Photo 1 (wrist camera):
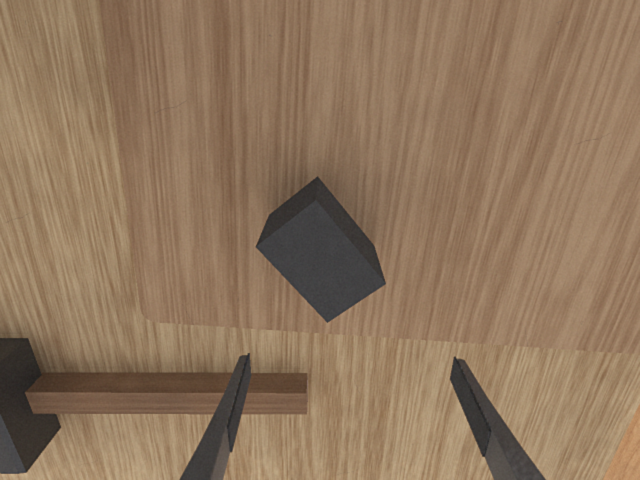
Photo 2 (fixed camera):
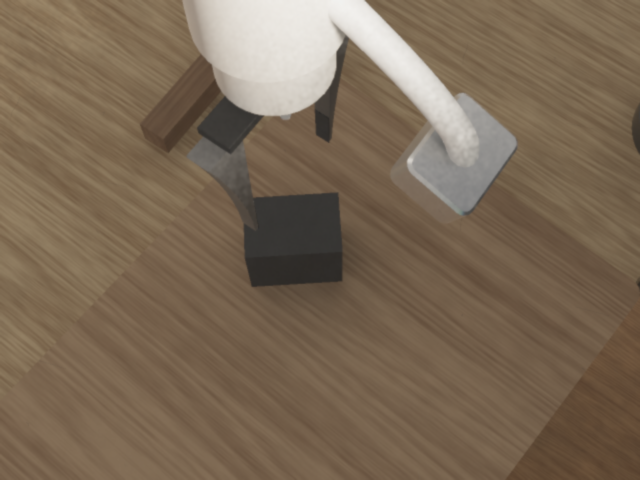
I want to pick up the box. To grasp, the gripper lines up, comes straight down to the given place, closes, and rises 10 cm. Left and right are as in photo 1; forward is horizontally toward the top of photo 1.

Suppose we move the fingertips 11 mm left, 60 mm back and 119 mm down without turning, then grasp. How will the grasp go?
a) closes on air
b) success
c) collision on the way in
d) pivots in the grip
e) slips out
a
